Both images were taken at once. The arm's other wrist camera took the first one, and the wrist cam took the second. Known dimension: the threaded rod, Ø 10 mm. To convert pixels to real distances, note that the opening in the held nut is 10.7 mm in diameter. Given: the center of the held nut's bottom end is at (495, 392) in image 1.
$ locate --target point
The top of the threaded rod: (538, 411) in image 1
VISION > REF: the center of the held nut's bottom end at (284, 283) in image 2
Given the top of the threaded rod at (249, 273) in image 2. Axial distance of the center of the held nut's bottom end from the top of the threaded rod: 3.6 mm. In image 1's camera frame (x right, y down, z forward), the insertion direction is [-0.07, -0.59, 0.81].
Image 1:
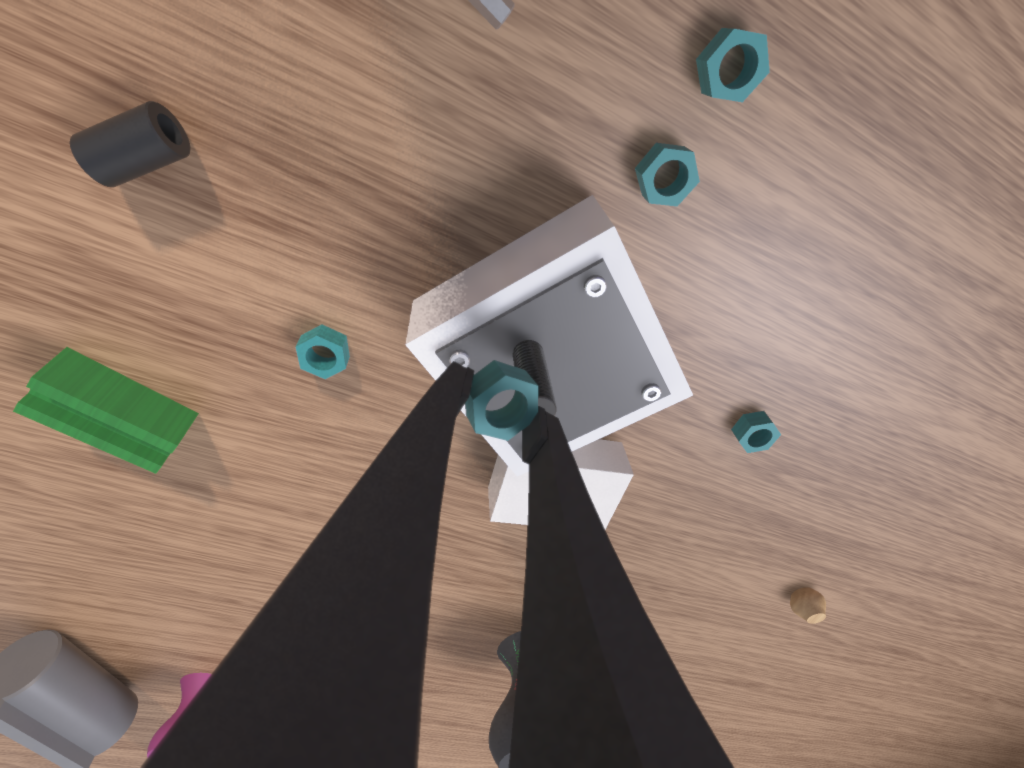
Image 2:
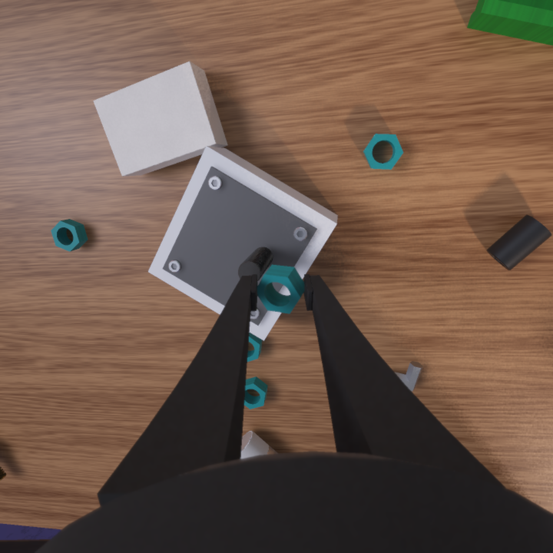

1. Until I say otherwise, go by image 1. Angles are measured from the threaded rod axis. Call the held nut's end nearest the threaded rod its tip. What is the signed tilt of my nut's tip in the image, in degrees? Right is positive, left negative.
-16.8°
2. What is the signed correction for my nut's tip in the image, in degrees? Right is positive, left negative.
16.8°
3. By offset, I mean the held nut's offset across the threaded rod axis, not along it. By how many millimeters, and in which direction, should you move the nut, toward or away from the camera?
11.2 mm away from the camera
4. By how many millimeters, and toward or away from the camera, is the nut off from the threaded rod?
11.2 mm toward the camera.
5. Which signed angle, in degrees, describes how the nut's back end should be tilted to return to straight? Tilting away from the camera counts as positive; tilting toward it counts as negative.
+3.5°
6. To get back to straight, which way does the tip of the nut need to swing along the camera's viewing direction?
Toward the camera
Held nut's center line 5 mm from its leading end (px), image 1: (501, 402)
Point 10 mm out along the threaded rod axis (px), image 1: (543, 436)
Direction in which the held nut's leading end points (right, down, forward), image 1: [-0.35, -0.47, 0.81]
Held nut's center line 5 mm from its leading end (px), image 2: (280, 289)
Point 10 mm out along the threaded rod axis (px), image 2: (243, 280)
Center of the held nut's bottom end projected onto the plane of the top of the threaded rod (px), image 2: (285, 280)
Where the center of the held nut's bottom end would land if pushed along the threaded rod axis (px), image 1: (494, 383)
